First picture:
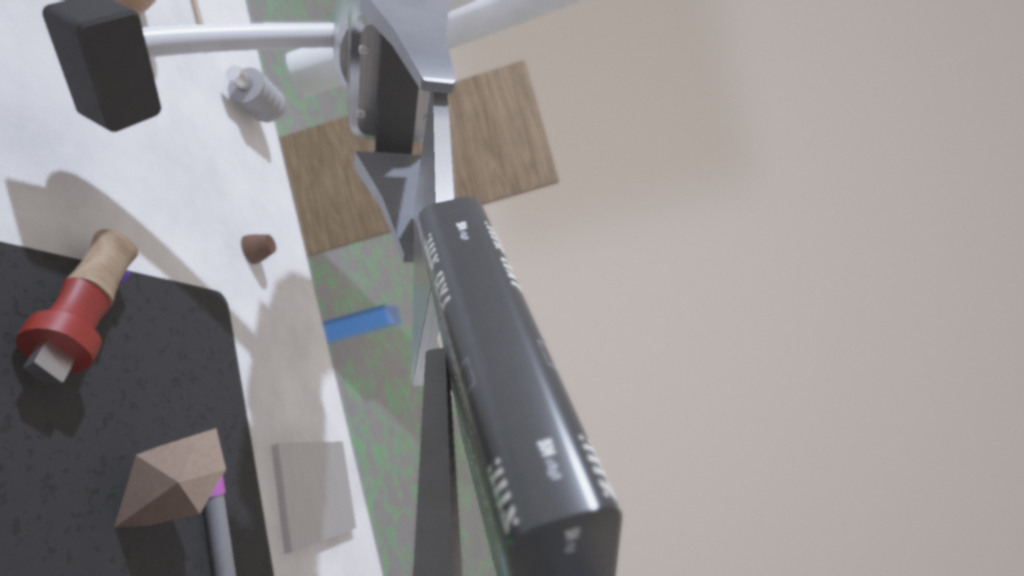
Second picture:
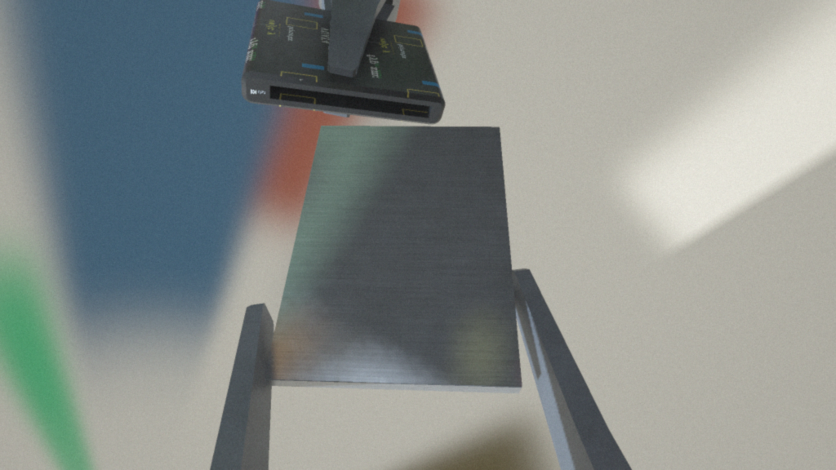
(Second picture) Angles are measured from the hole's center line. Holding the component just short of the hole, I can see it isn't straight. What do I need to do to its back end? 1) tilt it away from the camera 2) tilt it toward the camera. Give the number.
2

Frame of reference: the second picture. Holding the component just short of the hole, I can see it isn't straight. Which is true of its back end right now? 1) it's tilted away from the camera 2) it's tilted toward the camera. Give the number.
1

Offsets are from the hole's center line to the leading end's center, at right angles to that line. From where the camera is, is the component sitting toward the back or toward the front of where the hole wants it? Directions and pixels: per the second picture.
front

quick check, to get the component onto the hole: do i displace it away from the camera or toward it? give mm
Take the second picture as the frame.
away from the camera, 2.1 mm

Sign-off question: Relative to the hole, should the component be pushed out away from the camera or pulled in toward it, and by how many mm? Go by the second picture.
Out away from the camera, 2.1 mm

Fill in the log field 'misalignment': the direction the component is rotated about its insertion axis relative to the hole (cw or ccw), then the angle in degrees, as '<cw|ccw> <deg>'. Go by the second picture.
ccw 15

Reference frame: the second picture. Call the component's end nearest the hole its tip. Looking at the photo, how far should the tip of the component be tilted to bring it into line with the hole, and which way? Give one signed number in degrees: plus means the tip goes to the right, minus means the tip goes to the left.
-11°

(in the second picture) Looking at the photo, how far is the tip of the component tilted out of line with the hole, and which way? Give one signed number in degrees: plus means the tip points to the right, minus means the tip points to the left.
11°

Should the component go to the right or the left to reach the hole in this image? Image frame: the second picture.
The left

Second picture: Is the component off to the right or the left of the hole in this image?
The right
